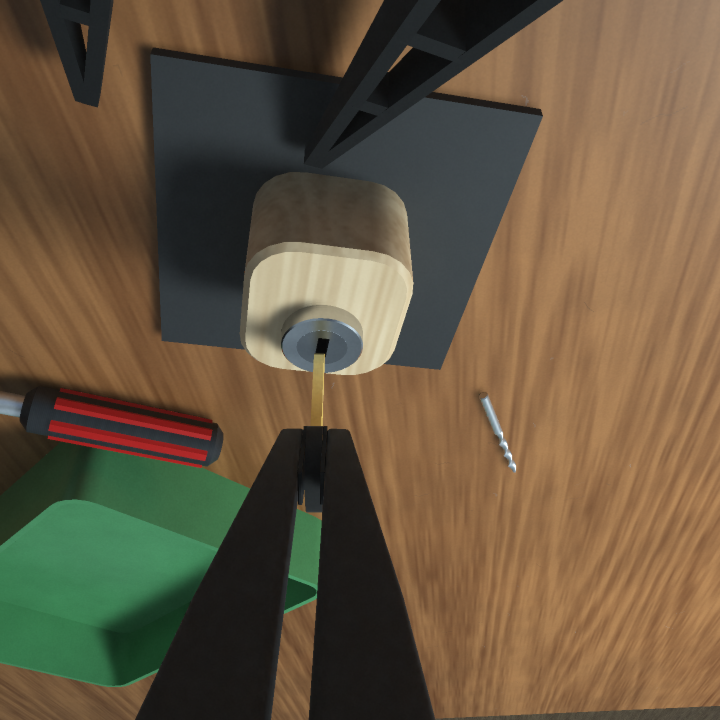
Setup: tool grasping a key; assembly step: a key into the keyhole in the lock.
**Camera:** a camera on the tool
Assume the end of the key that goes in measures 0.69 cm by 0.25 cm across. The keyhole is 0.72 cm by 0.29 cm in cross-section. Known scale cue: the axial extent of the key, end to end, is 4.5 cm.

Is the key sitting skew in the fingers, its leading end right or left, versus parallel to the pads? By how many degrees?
0 degrees

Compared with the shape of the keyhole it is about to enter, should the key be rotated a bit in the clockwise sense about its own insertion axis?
Yes

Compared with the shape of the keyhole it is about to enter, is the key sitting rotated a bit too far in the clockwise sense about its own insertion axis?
No

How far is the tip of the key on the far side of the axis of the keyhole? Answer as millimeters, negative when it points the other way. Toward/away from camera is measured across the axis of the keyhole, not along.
2.8

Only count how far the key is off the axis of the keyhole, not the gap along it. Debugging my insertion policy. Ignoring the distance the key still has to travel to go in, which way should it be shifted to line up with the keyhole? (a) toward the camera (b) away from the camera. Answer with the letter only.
a

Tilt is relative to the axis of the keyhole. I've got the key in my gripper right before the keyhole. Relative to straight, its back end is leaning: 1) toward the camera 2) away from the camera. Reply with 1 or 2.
1

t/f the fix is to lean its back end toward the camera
false

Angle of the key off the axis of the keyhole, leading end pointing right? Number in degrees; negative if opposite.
1

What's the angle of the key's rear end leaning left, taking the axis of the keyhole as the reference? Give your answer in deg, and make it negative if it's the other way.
1

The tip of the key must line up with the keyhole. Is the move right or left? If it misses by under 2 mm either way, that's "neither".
neither

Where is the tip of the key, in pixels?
(319, 355)

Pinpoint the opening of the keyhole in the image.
(322, 347)

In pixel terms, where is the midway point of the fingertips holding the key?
(315, 440)

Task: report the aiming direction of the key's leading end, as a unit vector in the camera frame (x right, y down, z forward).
[-0.01, -0.72, 0.69]

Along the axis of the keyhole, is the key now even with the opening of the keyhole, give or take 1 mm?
Yes

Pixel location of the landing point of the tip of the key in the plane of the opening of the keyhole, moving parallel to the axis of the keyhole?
(319, 354)

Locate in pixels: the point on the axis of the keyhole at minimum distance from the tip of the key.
(322, 348)
